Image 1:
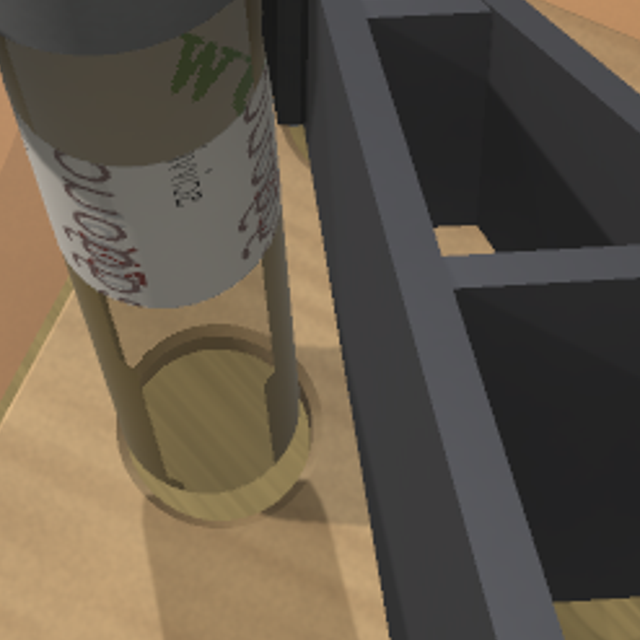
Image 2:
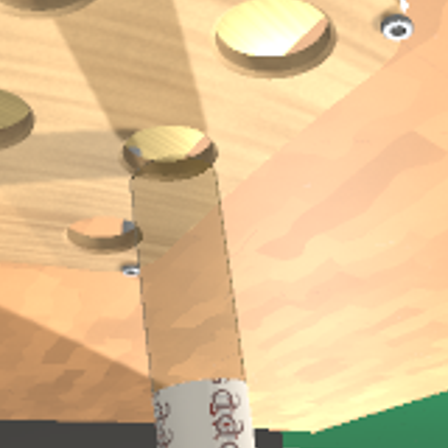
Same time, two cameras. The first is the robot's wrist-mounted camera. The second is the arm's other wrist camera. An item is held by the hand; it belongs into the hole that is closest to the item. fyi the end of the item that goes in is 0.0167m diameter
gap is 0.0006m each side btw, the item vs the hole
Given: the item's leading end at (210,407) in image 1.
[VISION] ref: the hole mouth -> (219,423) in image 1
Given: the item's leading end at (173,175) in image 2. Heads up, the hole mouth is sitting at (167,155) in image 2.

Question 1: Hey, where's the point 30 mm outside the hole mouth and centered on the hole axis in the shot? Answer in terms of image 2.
(168,286)

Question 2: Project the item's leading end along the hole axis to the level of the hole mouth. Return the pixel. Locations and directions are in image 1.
(209,423)

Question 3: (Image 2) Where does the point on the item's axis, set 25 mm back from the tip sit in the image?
(186,289)

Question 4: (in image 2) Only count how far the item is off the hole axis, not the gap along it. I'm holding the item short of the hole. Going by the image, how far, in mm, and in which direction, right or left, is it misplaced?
1.0 mm, right

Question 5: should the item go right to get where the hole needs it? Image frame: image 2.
no

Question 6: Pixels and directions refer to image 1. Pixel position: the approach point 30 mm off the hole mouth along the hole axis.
(227,317)

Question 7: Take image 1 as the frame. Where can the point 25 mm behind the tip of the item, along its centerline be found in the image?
(187,303)

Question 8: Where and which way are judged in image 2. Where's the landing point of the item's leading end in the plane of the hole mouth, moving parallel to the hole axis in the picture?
(172,155)

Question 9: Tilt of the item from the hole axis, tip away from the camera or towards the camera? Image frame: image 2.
towards

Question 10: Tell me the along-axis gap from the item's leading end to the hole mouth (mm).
5.2

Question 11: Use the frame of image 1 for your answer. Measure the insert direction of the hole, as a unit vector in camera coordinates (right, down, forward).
[-0.02, 0.49, 0.87]

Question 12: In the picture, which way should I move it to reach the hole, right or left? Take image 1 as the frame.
right

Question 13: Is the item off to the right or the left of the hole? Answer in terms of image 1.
It's off to the left.
